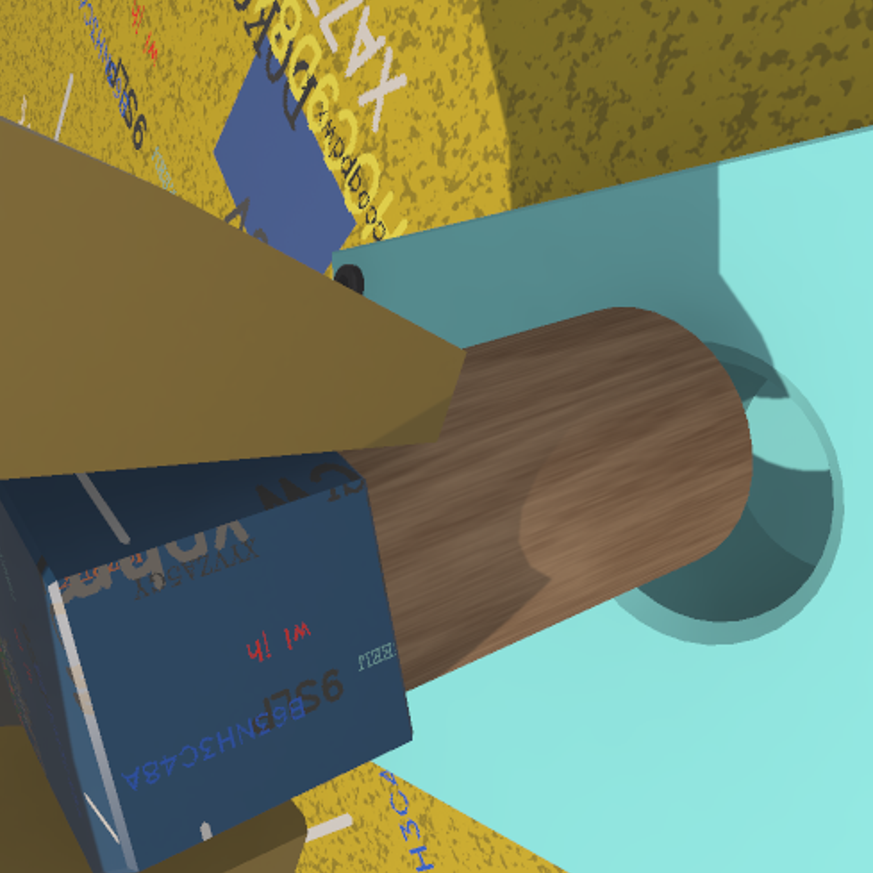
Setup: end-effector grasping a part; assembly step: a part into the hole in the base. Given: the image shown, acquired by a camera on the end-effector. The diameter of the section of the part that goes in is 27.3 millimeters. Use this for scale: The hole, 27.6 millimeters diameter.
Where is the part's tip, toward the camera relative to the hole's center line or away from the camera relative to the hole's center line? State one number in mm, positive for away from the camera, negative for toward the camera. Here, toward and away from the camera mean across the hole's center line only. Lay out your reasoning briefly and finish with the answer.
Tip at (643,435), hole at (685,495)
Gap along the axis ≈ 3.0 mm
Pushed straight in, it lands at (662,432)
Its miss has a component of 10.1 px away from the camera
Scale that way ≈ 8.44 px/mm
Offset = 10.1 / 8.44 = 1.2 mm
Answer: +1.2
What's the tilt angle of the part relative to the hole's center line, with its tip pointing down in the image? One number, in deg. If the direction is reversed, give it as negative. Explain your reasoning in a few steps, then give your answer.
Tip at (643,435)
50 mm back along its center line: (215,592)
If it were straight, that would be at (216,505)
The difference has a component of 85.1 px down in the image
At about 12.46 px/mm, that's 85.1 / 12.46 = 6.8 mm
Its back end leans asin(6.8 / 50) = 8° that way, so its tip points up in the image
Answer: -8
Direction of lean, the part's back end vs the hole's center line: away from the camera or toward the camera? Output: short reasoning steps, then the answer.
If it were straight, the part would be seen about 38° from end-on
It's seen about 44° from end-on
Its back end leans 44 - 38 = 6° away from the camera, so its tip points toward the camera
Answer: away
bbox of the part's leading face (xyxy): [559, 323, 746, 542]
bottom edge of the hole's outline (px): (711,625)
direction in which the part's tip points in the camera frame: [0.87, -0.30, 0.39]
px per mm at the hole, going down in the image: 9.6
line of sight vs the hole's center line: 37 degrees
